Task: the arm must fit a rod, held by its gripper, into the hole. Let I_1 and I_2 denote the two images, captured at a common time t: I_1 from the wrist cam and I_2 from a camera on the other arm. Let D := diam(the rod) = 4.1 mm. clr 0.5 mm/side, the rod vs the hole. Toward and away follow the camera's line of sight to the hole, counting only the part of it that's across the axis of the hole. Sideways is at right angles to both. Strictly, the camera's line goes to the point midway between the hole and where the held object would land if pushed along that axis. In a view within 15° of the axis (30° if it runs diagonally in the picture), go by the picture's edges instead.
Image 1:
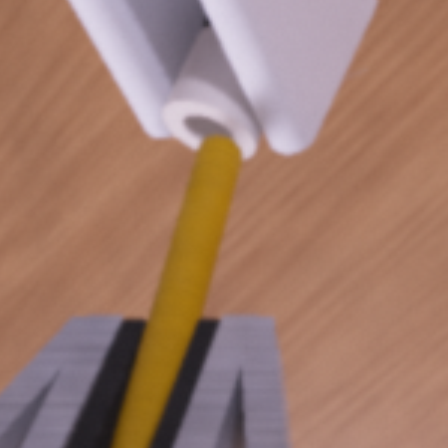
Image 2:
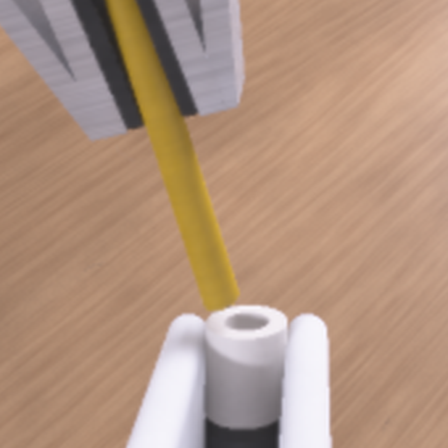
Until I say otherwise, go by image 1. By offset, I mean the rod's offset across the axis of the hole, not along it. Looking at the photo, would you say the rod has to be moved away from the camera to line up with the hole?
Yes

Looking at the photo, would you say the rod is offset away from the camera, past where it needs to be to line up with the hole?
No

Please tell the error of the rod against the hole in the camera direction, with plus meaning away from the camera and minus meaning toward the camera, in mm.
-2 mm

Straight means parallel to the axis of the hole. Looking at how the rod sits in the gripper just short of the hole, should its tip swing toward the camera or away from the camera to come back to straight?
Its tip should swing 20.2° toward the camera.

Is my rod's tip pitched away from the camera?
Yes.

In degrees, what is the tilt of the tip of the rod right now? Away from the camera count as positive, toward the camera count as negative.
+20.2°

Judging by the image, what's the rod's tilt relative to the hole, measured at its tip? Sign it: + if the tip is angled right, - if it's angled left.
-5.2°

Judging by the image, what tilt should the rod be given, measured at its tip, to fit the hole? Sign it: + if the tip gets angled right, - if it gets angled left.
5.2°

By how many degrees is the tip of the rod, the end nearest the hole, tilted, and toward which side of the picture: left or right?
5.2° to the left

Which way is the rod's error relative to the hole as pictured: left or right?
Right

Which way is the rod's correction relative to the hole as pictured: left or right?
Left

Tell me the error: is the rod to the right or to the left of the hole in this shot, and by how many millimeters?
To the right, 2 millimeters
